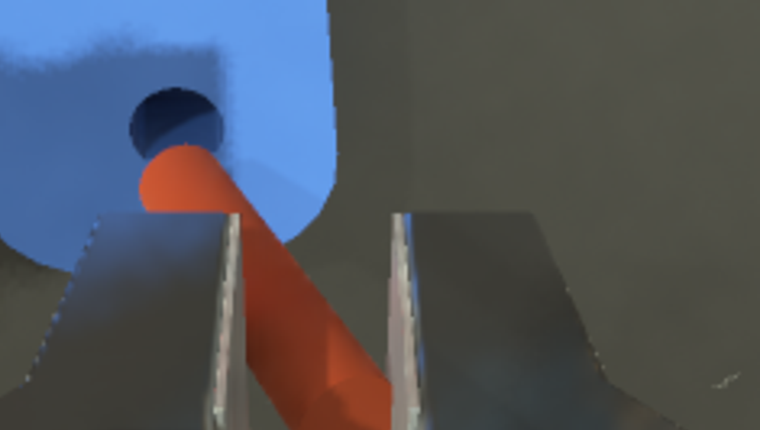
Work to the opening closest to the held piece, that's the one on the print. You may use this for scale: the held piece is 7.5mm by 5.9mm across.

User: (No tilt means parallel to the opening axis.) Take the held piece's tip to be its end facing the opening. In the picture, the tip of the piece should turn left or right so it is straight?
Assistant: right
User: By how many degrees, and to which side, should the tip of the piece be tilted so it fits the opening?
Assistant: 18.5° to the right
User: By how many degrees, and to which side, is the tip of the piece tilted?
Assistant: 18.5° to the left
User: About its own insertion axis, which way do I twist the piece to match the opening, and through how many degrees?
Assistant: Counterclockwise, through 4.0 degrees.
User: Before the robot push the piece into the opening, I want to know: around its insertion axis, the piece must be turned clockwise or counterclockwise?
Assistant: Counterclockwise
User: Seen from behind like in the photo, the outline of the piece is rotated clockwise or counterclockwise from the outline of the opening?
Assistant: clockwise
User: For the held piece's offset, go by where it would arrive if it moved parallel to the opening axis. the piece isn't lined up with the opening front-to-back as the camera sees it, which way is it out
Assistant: back, away from the camera
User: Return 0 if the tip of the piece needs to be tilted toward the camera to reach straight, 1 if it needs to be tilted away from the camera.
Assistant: 0
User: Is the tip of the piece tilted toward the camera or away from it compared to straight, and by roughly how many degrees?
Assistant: Away from the camera, 1.9°
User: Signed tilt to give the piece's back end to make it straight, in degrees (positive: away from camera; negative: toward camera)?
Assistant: +1.9°
